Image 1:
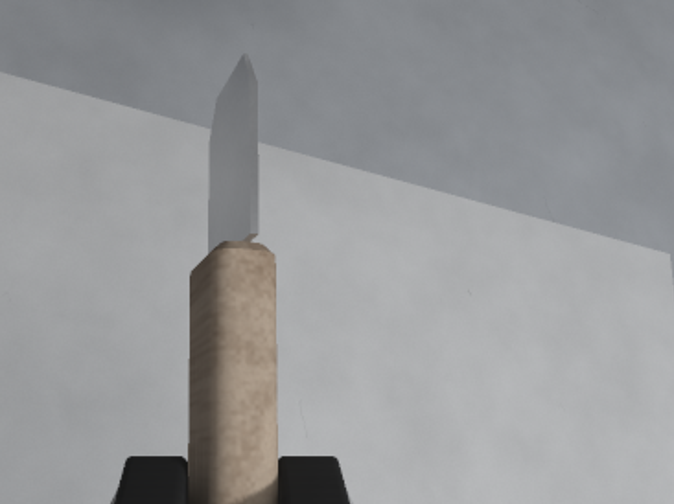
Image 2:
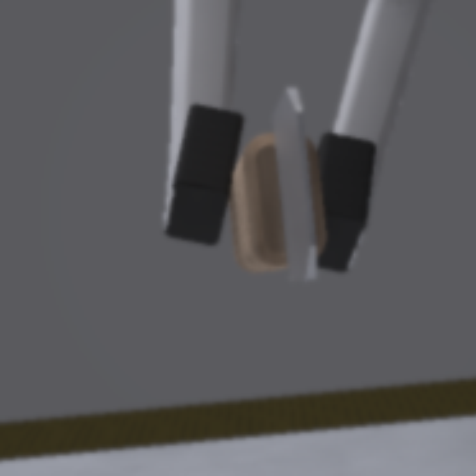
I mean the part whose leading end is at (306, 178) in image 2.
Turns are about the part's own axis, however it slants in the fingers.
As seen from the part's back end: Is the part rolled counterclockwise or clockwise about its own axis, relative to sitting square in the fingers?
clockwise
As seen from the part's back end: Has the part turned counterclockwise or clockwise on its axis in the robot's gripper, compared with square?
clockwise
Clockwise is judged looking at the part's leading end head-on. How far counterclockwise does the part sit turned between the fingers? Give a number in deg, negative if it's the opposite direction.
17
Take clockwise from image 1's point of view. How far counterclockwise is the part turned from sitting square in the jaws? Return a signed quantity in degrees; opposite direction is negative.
-17
